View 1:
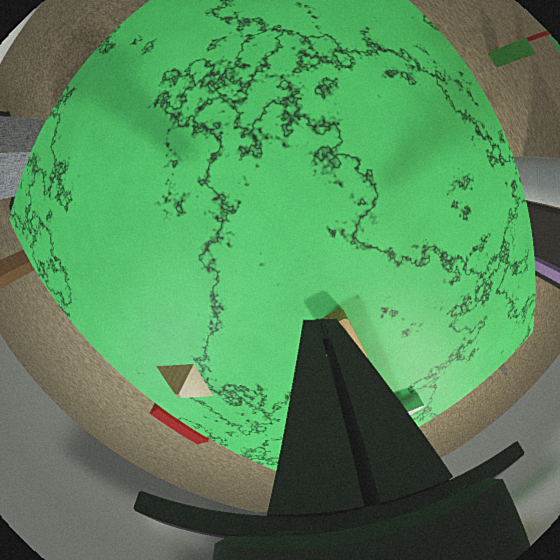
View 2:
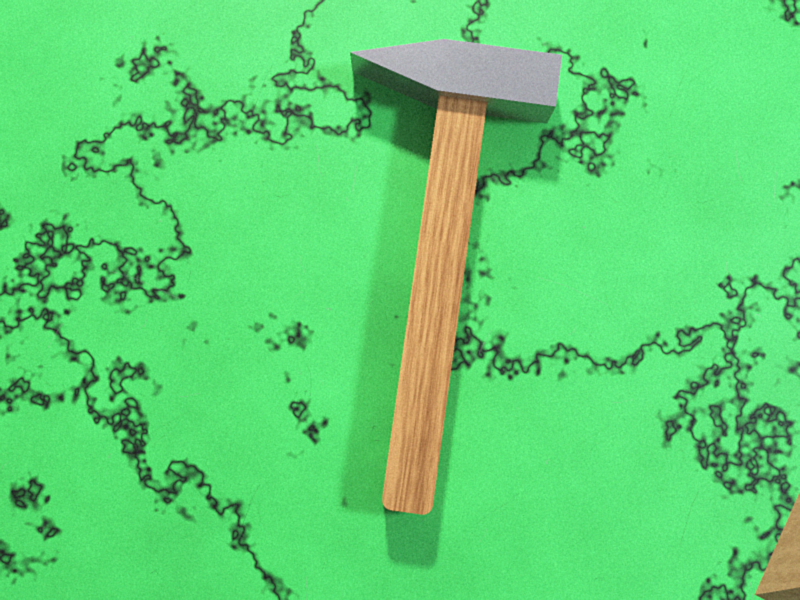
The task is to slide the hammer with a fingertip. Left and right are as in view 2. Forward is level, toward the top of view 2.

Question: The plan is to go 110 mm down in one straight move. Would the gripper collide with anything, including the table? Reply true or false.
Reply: true
